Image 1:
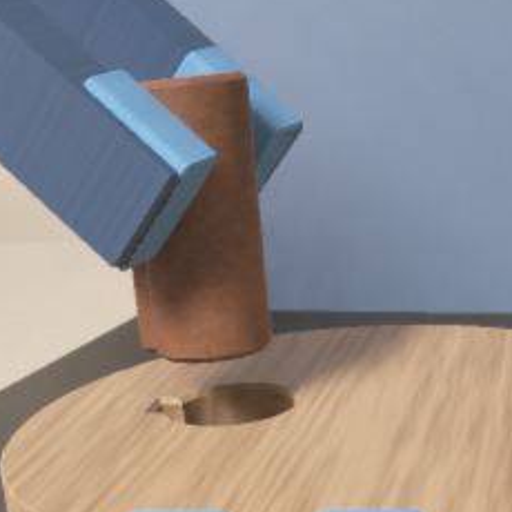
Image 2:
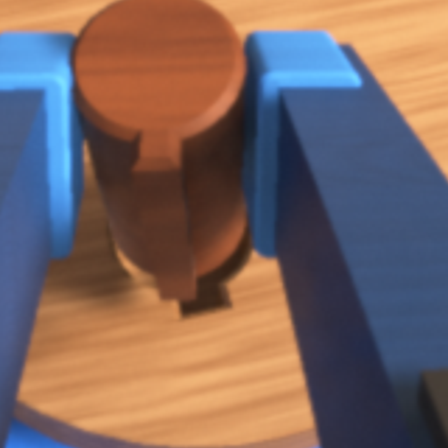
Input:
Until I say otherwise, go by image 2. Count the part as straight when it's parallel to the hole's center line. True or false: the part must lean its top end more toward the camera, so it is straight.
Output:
False
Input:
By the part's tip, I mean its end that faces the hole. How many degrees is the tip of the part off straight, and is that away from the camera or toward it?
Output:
1.6°, away from the camera
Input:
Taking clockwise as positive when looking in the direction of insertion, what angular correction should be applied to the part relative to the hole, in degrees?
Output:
-12.8°
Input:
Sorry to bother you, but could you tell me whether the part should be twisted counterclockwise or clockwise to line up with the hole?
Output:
Counterclockwise
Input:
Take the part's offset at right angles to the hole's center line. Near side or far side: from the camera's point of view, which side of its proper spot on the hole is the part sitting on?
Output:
Near side
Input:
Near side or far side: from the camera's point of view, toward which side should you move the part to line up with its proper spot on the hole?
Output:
Far side
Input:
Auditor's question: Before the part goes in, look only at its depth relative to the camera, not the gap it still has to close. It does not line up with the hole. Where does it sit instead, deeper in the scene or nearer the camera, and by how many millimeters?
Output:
Nearer the camera, 2.6 mm
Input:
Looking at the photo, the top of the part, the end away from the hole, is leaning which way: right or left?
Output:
left
